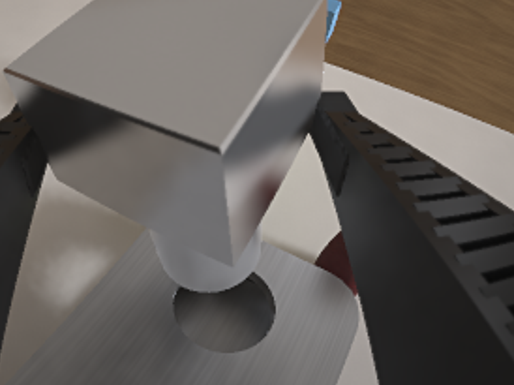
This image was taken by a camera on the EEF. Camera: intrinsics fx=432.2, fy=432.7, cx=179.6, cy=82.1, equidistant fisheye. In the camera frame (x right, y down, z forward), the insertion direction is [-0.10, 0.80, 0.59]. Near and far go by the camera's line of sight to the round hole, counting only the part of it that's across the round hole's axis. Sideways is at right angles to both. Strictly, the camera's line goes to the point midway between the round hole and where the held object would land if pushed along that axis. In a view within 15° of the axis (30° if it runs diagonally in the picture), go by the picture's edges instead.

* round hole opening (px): (225, 305)
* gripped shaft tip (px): (209, 246)
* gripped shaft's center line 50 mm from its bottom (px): (184, 107)
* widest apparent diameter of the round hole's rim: 103 px
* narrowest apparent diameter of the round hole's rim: 90 px
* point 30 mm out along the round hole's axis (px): (248, 254)
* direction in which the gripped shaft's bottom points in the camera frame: [0.14, 0.77, 0.62]
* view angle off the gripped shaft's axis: 29°
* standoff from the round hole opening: 21 mm
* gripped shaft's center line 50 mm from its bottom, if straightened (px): (250, 98)
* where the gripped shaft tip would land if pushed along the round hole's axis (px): (198, 282)
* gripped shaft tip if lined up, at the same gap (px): (240, 271)
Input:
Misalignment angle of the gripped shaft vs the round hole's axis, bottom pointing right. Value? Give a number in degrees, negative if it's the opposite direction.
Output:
12
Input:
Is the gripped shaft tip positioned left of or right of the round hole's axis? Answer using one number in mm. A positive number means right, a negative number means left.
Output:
-10
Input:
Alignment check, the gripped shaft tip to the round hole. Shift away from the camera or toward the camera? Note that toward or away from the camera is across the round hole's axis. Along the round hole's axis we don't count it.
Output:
toward
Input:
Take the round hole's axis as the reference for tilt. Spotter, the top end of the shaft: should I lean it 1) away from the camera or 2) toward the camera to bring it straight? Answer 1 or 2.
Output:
1
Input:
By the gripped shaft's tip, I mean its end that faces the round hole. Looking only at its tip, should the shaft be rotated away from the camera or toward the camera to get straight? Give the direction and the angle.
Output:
Toward the camera, 7°
